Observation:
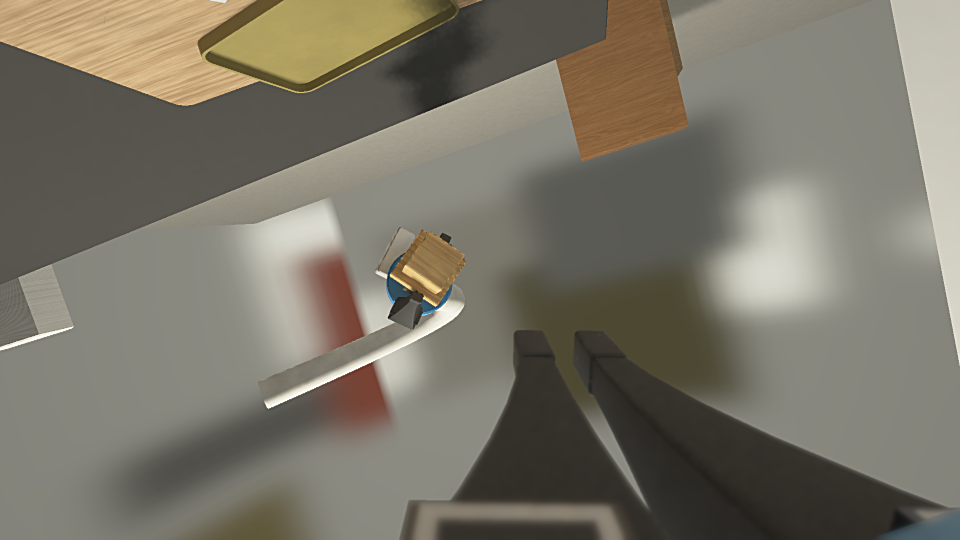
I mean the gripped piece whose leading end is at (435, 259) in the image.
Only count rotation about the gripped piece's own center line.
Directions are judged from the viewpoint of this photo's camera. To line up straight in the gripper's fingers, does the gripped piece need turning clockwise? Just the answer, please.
No
